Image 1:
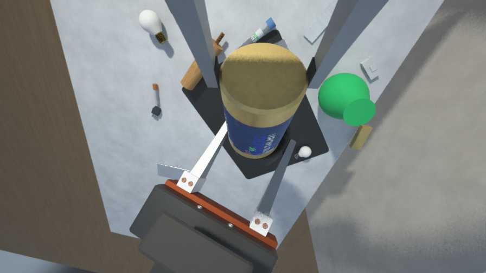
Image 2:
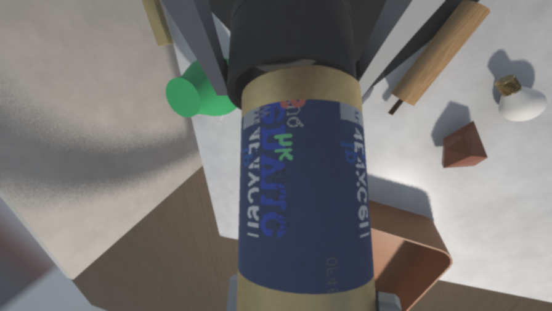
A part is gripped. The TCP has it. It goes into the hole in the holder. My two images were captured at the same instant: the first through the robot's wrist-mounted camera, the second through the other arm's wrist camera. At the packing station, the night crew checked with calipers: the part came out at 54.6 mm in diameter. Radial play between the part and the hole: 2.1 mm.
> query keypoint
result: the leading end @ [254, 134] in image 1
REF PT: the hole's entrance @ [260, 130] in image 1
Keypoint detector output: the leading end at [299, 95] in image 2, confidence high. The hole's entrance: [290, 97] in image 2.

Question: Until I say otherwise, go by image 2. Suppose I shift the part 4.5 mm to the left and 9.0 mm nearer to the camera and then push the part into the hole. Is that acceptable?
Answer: Not yet. That move goes the wrong way. Swing the part's tail end 3° nearer to the camera, pivoting on its leading end. Move the part 4.5 mm to the left and 9.0 mm further from the camera. Then guide it straight in.
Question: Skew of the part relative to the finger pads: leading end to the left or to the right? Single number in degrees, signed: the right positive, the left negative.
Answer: 2
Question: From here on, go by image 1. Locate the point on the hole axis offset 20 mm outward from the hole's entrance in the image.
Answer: [262, 122]
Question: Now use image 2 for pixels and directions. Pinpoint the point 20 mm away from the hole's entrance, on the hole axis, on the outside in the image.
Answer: [290, 134]
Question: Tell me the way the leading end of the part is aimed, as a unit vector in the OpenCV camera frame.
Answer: [0.00, -0.99, 0.16]
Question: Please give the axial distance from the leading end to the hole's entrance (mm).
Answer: 3.6 mm
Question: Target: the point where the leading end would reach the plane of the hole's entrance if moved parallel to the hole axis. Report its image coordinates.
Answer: [299, 88]
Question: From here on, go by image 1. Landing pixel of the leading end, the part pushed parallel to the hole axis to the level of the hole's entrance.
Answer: [253, 135]
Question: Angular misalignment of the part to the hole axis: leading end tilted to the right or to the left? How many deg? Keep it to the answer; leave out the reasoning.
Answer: 0°
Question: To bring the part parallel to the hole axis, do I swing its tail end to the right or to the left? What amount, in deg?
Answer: 0°
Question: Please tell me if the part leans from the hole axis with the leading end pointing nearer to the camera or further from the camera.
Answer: nearer
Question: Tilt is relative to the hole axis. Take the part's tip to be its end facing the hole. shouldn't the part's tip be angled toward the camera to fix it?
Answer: no
